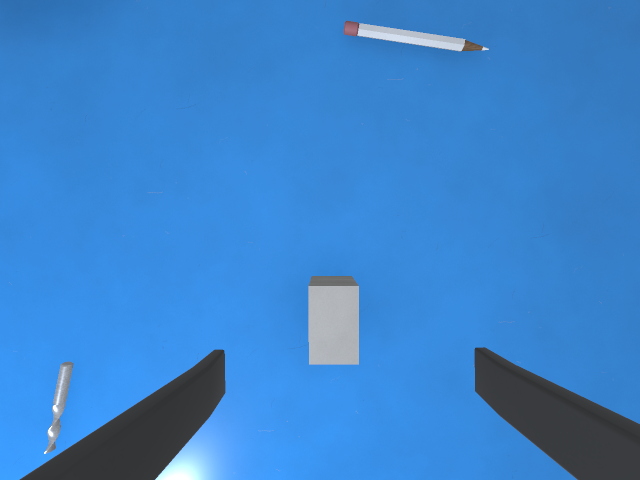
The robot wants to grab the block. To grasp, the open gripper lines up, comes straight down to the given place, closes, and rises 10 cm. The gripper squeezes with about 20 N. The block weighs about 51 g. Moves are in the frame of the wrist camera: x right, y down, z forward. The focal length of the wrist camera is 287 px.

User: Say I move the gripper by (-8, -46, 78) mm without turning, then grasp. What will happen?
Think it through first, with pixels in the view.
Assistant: Open fingertips: (251, 254) and (402, 252)
Their height above the table: 10 mm
Way in: clear.
Between the pads: nothing. They close 7 mm to the side of it.
Answer: The fingers miss it, and close on air.
